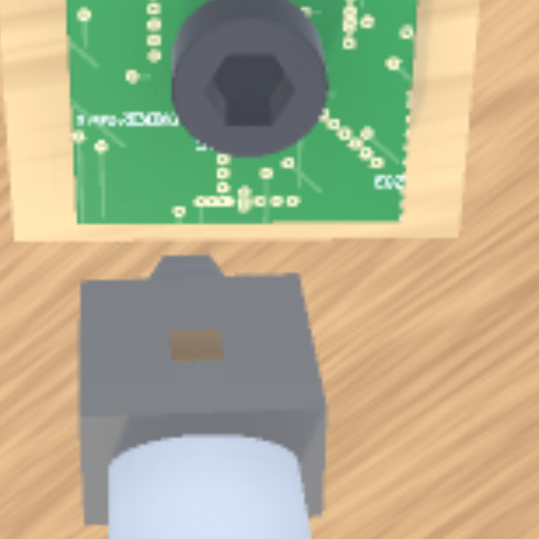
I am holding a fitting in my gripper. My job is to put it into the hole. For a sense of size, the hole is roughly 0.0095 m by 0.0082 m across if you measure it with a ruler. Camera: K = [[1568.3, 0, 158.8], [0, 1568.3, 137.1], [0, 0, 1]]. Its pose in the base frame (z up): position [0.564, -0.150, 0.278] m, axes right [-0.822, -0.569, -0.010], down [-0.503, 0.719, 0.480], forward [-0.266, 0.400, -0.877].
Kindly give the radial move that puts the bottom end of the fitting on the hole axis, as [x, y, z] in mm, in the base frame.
[-1.4, -9.4, 0.0]
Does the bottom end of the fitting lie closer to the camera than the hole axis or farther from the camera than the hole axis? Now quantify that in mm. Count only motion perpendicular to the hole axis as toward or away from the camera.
7 mm farther
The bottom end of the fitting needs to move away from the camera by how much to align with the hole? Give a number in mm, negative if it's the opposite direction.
-7
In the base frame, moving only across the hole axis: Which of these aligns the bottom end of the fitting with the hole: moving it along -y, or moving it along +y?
-y
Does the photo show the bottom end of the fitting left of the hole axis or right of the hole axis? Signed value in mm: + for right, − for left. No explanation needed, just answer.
-7
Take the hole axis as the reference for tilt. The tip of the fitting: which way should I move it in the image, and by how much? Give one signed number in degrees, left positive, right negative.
-3°
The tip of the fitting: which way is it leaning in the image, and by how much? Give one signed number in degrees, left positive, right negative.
3°
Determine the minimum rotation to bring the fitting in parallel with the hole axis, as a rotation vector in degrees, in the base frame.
[-2, 2, 0]
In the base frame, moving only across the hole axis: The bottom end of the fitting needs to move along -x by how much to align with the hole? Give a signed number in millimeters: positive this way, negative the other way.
1
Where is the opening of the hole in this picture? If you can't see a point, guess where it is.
(249, 91)
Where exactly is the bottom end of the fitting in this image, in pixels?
(186, 288)
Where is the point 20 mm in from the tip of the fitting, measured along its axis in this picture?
(199, 430)
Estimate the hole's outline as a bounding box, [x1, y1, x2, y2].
[206, 54, 293, 126]
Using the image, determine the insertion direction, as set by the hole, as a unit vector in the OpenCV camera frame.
[0.01, -0.48, 0.88]
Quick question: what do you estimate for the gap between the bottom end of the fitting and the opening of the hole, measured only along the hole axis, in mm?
26
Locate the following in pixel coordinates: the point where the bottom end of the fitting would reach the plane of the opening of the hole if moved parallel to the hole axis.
(185, 150)
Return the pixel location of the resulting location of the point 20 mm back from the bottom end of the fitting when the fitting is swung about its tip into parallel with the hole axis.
(187, 431)
